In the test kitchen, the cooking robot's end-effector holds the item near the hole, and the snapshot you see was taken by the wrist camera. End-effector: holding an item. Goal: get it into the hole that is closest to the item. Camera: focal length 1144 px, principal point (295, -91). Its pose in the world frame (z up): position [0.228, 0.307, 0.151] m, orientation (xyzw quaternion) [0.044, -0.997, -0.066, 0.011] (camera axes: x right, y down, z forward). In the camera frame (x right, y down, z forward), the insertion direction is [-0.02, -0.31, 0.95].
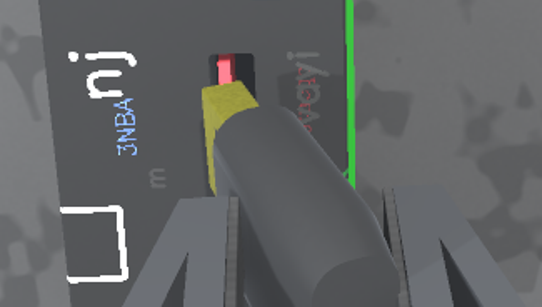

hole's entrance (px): (233, 104)
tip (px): (225, 133)
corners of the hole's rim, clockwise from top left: (208, 54), (253, 52), (258, 152), (214, 154)
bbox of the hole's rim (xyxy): [208, 52, 258, 154]
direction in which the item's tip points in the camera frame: [-0.34, -0.26, 0.90]
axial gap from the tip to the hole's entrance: 0.005 m
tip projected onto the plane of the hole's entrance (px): (226, 110)

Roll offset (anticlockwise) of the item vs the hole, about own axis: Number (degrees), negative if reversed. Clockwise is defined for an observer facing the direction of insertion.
1

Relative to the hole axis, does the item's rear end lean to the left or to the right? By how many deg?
18° right

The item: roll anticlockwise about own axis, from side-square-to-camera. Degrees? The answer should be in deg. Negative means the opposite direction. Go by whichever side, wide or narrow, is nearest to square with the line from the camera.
-25

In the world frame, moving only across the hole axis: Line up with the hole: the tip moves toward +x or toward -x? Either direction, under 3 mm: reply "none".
none

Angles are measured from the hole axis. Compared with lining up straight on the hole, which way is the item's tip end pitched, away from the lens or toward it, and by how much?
Away from the lens, 4°

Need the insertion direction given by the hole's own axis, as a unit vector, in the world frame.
[0.02, -0.18, -0.98]

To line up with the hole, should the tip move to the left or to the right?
right

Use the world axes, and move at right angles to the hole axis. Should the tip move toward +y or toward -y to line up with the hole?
-y

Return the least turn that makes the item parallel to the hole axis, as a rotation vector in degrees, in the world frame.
[-4, 18, -3]
